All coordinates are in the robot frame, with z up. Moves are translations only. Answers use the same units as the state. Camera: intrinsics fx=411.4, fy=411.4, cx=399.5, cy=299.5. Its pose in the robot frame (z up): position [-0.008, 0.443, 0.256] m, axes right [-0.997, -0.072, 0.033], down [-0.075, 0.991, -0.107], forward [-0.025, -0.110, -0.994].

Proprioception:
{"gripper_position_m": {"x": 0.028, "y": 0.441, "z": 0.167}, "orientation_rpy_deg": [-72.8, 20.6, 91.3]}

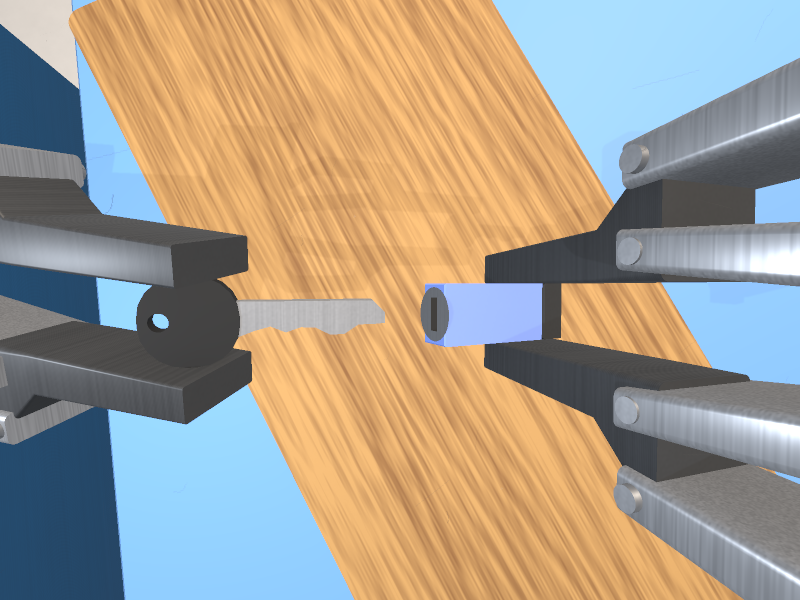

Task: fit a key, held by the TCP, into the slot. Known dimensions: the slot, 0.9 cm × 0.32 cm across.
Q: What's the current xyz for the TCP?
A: {"x": 0.028, "y": 0.441, "z": 0.167}

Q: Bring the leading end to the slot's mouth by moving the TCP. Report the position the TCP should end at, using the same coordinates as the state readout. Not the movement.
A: {"x": 0.015, "y": 0.439, "z": 0.158}
